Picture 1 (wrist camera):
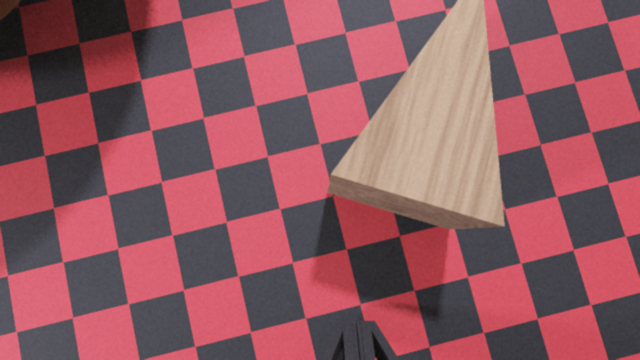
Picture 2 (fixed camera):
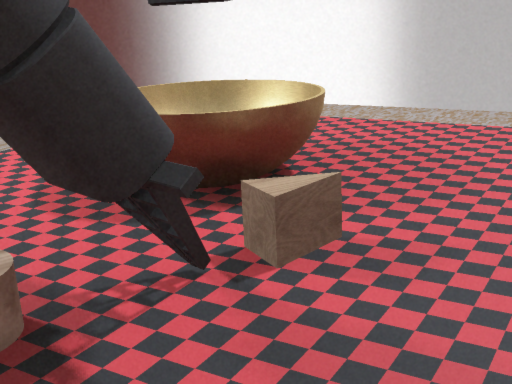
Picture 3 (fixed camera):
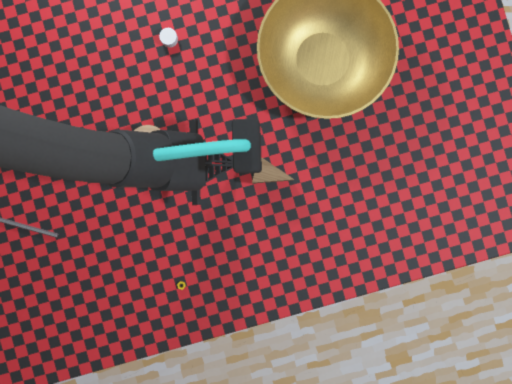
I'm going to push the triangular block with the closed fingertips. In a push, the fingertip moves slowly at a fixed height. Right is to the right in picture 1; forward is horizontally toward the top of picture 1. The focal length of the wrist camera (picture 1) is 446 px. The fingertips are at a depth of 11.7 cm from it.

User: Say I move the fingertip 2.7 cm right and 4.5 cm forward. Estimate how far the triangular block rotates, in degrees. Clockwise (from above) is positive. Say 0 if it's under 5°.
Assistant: -36

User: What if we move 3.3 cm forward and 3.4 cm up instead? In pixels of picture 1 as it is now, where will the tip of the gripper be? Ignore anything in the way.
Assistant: (368, 189)

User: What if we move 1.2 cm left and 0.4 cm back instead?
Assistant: (310, 343)
